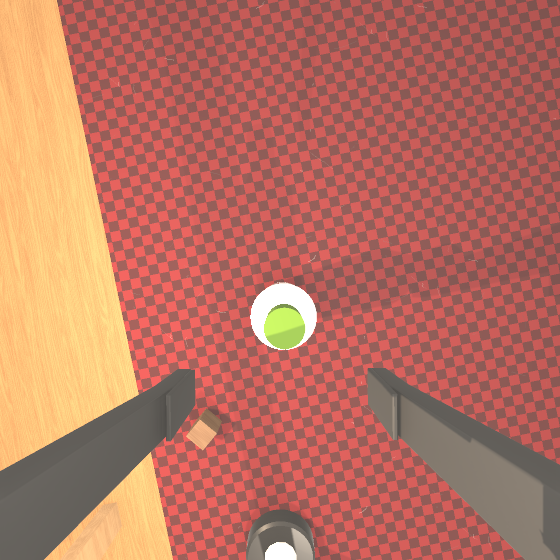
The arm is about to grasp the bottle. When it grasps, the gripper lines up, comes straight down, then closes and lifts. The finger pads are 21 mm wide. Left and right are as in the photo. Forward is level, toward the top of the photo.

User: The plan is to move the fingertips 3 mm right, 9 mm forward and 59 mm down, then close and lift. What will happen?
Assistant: It slips out of the fingers as they lift.

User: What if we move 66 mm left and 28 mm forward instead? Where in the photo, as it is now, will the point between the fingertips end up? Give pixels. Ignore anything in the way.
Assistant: (164, 336)

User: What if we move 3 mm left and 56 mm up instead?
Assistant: (271, 456)

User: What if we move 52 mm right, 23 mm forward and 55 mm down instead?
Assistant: (347, 327)

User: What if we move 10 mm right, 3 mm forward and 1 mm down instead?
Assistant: (298, 380)
